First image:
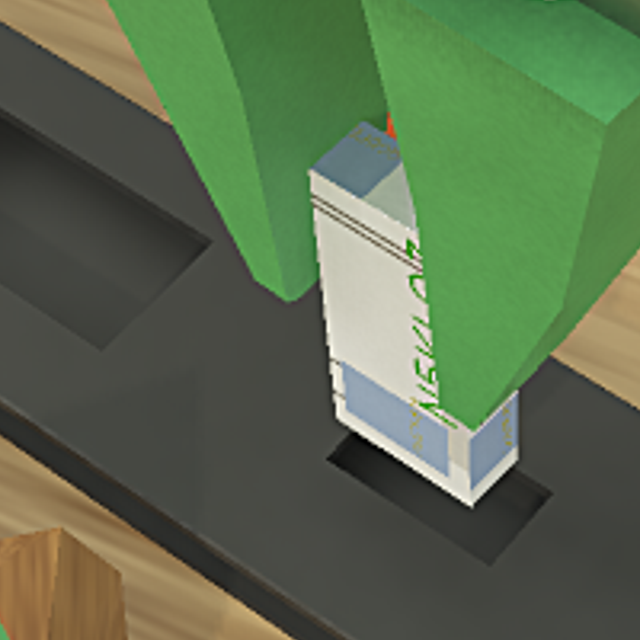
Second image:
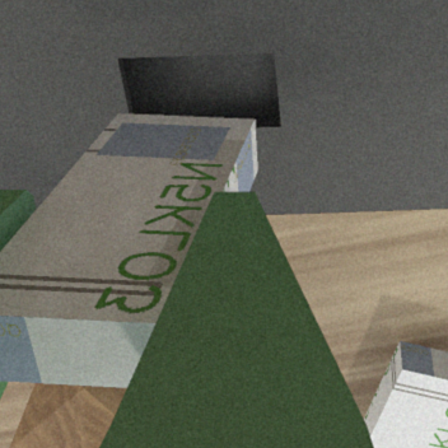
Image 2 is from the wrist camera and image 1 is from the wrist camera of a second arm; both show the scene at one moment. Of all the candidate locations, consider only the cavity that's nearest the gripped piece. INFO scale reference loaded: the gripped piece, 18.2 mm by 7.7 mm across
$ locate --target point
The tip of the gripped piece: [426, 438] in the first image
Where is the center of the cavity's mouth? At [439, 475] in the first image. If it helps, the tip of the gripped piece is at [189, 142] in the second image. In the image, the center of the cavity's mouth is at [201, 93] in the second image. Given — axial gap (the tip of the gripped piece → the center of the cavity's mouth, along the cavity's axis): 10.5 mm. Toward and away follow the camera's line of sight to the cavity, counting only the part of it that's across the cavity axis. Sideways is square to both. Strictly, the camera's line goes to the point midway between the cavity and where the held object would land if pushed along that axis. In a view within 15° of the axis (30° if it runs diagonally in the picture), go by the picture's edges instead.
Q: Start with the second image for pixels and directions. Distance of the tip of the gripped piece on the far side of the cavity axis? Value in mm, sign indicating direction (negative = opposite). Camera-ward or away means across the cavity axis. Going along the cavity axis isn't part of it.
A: +2.2
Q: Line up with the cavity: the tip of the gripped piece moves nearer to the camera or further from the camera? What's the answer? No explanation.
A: nearer
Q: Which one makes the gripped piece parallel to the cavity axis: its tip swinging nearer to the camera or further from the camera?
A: further
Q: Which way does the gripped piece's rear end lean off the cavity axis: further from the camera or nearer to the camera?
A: further
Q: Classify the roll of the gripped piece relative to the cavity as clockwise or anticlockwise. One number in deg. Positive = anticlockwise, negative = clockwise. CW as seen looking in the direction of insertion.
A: -3
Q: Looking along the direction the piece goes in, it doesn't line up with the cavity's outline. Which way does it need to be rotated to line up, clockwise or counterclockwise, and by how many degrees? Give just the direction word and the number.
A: counterclockwise 3
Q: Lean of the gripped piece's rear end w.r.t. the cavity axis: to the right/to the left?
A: left
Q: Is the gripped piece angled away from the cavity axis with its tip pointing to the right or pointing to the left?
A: right
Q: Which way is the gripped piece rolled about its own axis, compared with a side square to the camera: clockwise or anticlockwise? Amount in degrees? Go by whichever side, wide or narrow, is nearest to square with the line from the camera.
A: anticlockwise, 32°
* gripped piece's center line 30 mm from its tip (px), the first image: [414, 254]
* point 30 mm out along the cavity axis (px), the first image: [445, 313]
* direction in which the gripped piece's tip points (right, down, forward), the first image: [0.08, 0.60, 0.80]
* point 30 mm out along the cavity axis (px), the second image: [149, 203]
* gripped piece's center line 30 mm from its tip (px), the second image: [105, 283]
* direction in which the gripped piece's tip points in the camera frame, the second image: [0.04, -0.47, 0.88]
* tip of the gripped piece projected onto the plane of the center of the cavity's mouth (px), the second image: [203, 109]
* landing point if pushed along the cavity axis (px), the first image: [424, 491]
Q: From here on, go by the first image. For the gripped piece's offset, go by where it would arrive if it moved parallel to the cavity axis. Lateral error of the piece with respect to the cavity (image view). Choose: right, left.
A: Left
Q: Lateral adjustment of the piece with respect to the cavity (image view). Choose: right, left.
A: Right
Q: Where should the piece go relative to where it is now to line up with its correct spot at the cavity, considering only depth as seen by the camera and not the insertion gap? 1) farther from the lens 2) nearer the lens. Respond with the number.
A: 1
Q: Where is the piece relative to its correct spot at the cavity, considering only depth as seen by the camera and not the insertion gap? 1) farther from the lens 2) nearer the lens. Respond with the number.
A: 2
